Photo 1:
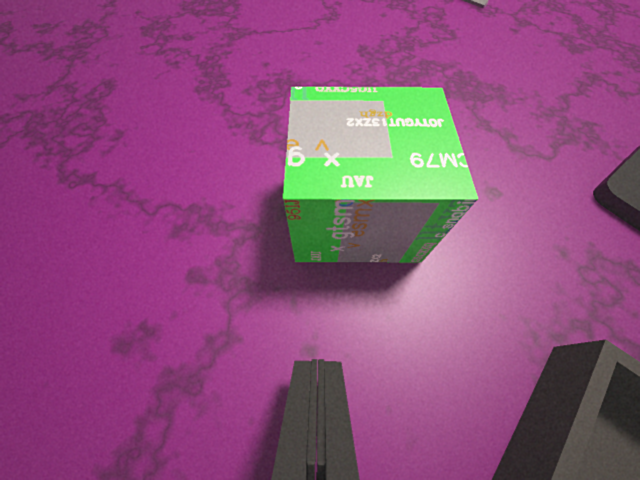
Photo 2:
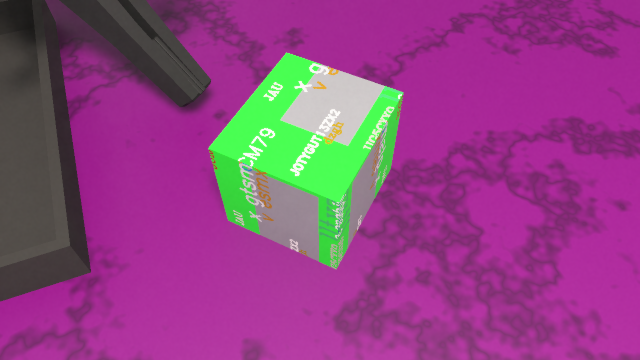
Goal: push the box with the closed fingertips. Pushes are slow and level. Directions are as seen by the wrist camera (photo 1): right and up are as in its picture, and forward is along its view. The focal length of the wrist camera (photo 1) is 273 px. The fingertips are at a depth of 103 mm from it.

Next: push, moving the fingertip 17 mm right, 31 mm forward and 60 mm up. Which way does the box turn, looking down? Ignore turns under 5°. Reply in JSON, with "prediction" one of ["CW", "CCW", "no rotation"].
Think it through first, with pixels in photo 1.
The push goes from (317, 375) to (352, 221).
In photo 1, it goes mostly up.
The center of mass is at (362, 182). Projected to the push's height, it's at (358, 198).
The push's line passes through the center of mass.
Pushing up, through the center of mass, slides it with almost no turn.
Answer: {"prediction": "no rotation"}
